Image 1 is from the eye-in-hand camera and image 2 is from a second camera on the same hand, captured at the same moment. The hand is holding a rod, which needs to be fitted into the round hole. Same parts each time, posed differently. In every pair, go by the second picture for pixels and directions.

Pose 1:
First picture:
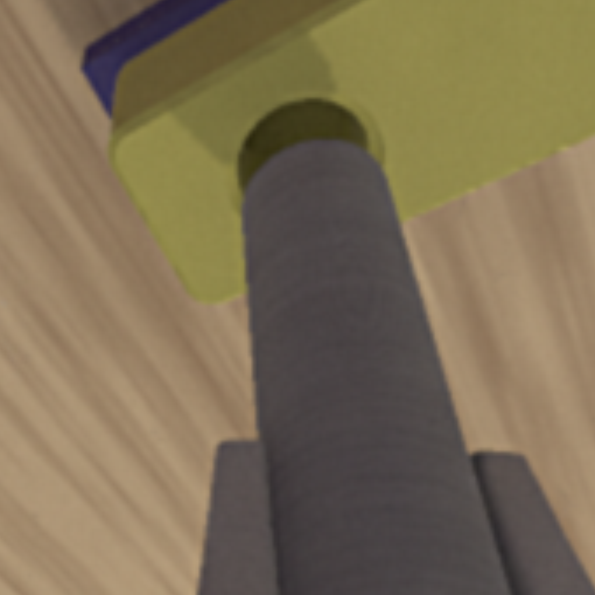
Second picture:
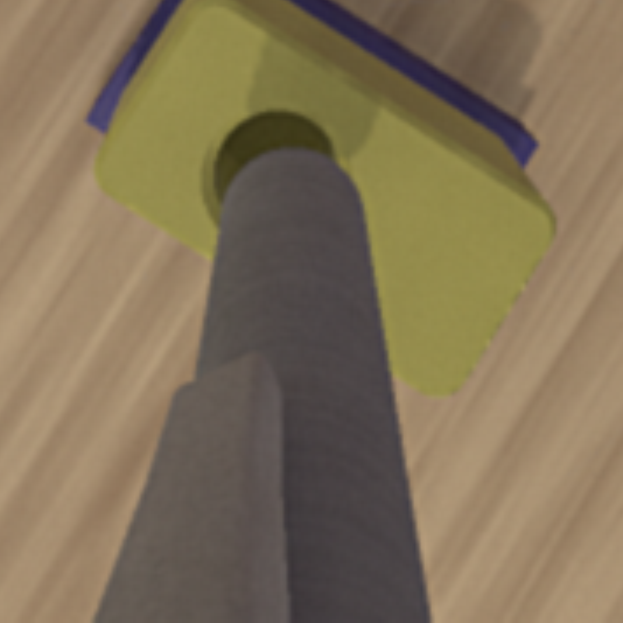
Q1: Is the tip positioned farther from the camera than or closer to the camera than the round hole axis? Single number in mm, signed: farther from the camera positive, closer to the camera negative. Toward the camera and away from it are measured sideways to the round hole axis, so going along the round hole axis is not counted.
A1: -1

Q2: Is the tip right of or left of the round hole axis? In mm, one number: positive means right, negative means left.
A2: 2

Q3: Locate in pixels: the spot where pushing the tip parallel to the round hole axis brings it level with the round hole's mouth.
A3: (287,169)

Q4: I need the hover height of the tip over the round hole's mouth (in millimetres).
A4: 18 mm

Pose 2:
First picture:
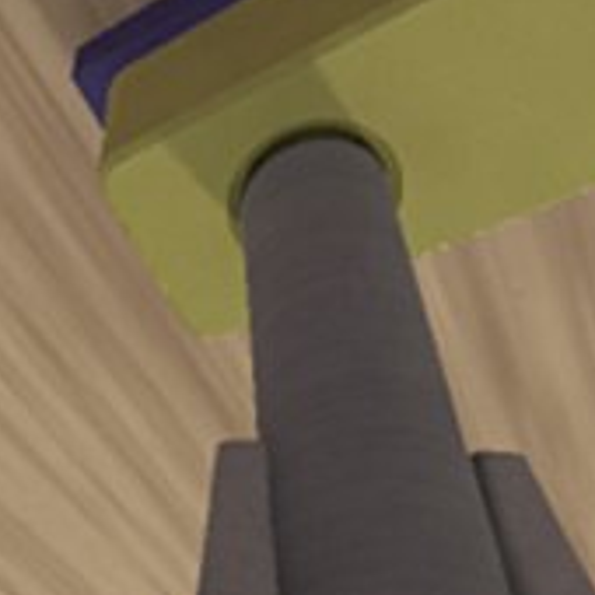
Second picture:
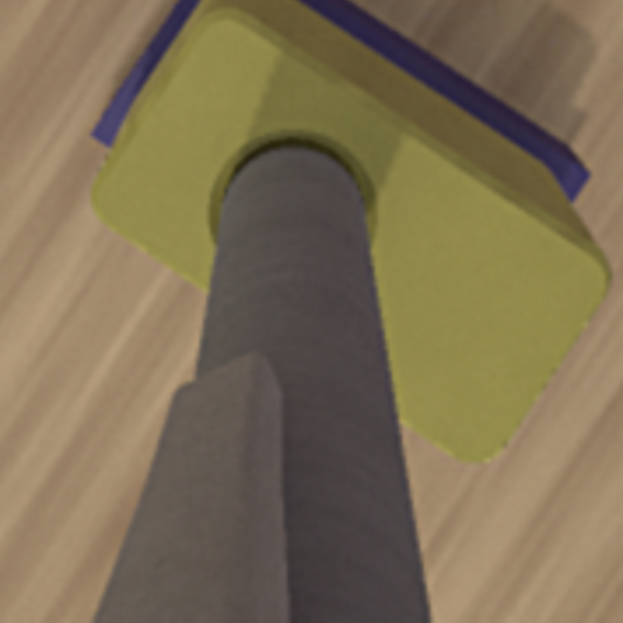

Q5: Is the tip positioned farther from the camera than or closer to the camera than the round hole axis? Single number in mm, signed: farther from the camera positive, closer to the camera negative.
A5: 0

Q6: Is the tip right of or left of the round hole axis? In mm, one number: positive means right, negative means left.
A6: 0

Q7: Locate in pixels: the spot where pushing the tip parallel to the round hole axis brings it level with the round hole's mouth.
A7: (293,214)

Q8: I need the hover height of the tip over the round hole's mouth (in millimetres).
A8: 2 mm

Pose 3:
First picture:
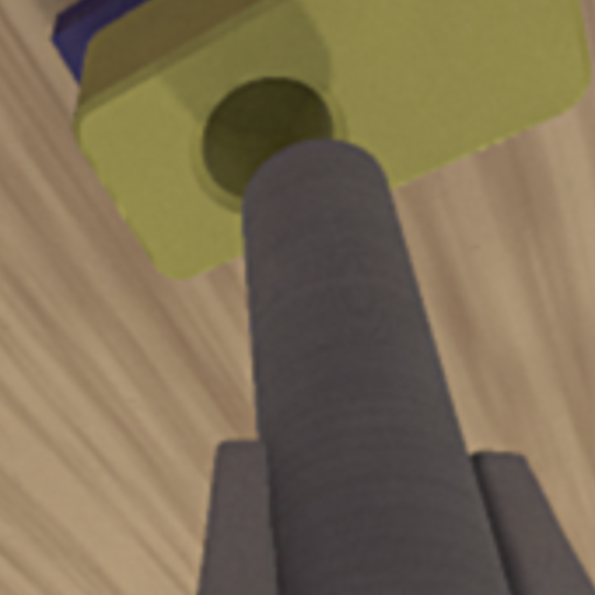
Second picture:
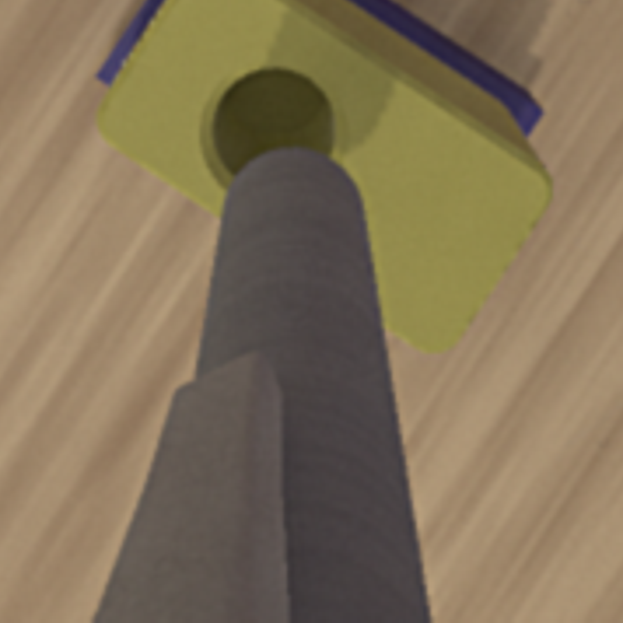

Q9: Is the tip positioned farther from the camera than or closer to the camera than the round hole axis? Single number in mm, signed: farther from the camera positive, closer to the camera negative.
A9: 5

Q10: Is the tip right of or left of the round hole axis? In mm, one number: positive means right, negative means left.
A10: 4

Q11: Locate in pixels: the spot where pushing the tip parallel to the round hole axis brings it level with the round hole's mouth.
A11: (293,160)

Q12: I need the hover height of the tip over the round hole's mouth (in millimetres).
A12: 21 mm
